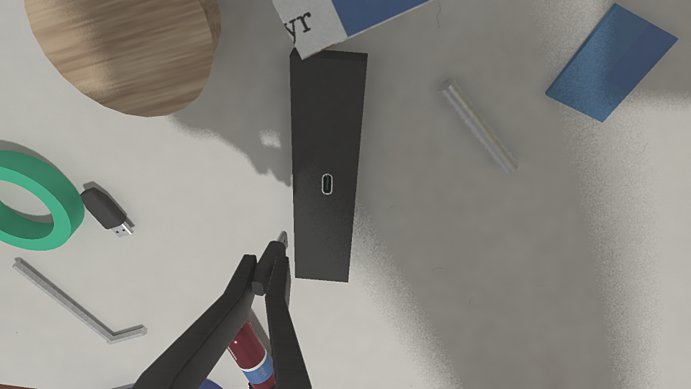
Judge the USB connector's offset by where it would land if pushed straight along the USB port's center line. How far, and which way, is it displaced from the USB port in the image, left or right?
11.4 mm left
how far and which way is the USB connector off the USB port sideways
11.4 mm left
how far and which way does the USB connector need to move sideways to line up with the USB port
11.4 mm right
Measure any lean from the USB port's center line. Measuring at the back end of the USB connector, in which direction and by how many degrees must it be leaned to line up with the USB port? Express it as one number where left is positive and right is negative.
-10°
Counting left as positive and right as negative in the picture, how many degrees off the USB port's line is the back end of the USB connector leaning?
10°
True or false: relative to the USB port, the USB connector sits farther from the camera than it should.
True
